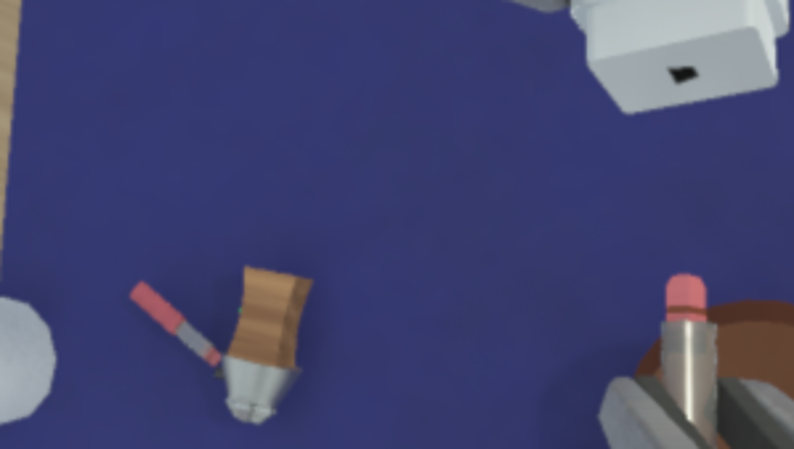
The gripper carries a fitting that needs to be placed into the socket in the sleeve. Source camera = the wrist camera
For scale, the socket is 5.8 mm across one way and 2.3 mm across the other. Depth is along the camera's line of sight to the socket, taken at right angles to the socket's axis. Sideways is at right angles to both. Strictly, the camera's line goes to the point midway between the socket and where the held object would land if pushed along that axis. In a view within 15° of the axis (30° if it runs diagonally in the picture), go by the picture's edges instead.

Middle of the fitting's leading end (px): (688, 277)
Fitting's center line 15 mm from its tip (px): (689, 415)
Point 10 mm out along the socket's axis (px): (688, 159)
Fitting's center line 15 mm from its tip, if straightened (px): (695, 415)

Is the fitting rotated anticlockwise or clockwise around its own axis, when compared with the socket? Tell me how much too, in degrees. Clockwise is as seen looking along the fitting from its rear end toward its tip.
Anticlockwise, 21°

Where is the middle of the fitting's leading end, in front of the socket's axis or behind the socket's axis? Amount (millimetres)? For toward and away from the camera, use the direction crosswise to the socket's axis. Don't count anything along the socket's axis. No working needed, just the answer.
In front, 4.5 mm

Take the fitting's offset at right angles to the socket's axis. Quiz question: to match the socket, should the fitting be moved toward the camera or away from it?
Away from it
